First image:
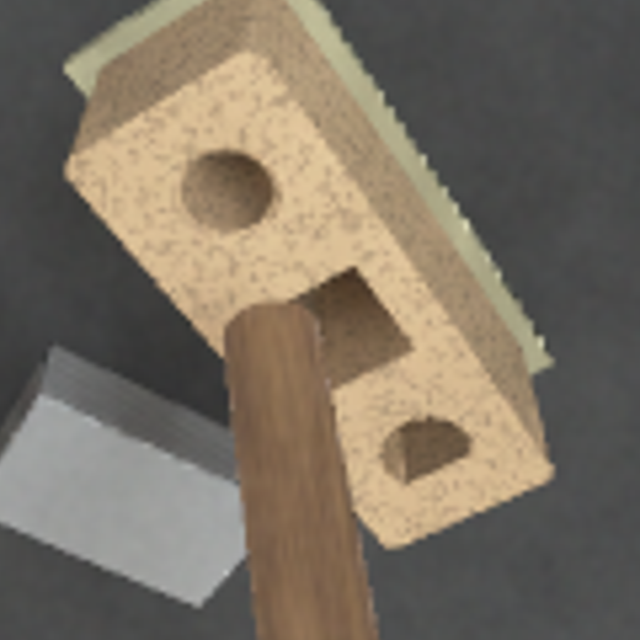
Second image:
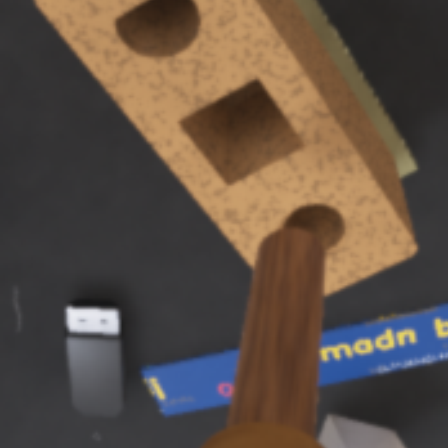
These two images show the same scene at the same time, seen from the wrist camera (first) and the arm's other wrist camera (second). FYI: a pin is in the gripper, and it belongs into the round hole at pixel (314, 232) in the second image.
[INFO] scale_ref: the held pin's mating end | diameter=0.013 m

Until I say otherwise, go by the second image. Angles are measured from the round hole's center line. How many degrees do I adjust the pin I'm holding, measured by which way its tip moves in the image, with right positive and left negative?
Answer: -6°
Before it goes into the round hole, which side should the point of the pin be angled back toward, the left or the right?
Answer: It should be angled back toward the left.
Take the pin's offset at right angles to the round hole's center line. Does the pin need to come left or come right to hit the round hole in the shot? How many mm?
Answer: Right, 5.2 mm
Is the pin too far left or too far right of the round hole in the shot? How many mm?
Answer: Left, 5.2 mm
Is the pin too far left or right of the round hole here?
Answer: left
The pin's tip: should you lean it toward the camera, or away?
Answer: toward
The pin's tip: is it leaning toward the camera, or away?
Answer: away
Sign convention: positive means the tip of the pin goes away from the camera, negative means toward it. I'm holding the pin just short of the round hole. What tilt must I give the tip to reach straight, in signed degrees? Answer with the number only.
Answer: -9
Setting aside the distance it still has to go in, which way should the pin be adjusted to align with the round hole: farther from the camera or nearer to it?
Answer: Farther
